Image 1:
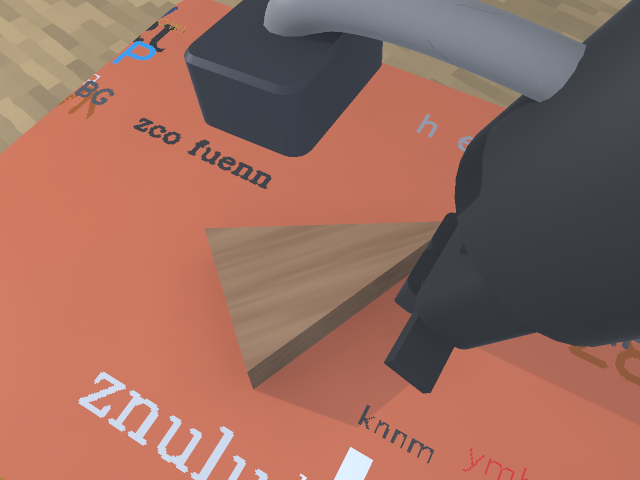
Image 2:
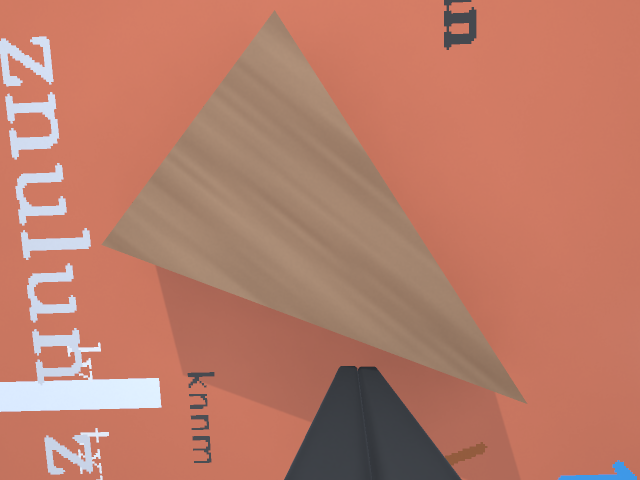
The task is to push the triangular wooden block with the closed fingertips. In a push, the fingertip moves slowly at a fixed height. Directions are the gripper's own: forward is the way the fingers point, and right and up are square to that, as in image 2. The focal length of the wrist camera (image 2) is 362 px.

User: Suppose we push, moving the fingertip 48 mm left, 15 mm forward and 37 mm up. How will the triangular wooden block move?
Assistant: It slides, and turns clockwise by about 10° (seen from above).

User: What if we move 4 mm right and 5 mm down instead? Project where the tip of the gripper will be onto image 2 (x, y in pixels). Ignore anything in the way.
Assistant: [370, 389]

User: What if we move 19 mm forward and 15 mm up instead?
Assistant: [355, 294]

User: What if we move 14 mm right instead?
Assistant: [405, 377]
